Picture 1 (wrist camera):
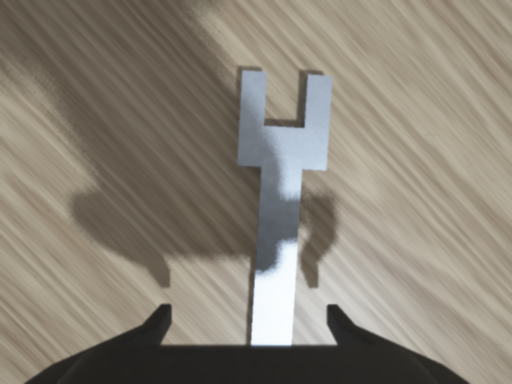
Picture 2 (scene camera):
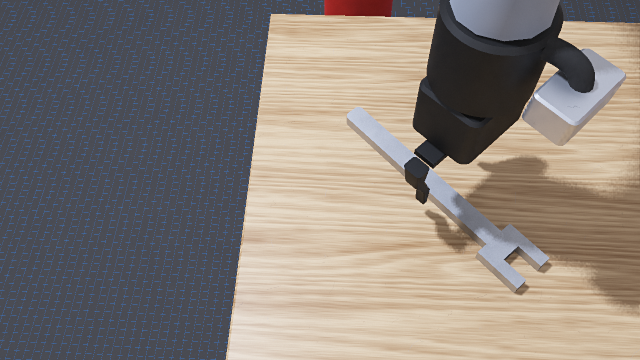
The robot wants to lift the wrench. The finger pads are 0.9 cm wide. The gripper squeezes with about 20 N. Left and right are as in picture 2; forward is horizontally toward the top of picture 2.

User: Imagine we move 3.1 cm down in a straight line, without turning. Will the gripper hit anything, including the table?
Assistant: Yes.
